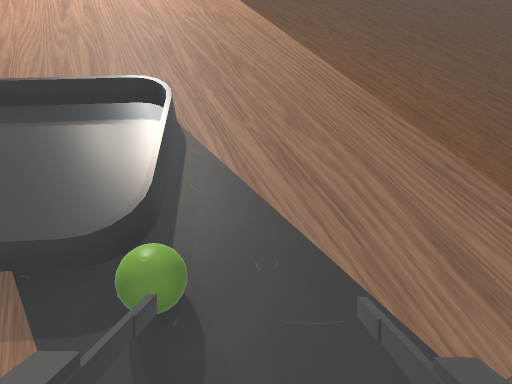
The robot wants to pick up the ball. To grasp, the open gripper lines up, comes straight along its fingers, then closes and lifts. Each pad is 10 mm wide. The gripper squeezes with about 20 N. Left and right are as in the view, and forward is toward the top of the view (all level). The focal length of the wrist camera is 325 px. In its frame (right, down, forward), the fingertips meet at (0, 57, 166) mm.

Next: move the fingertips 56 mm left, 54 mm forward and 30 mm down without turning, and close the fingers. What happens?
It slips out of the fingers as they lift.
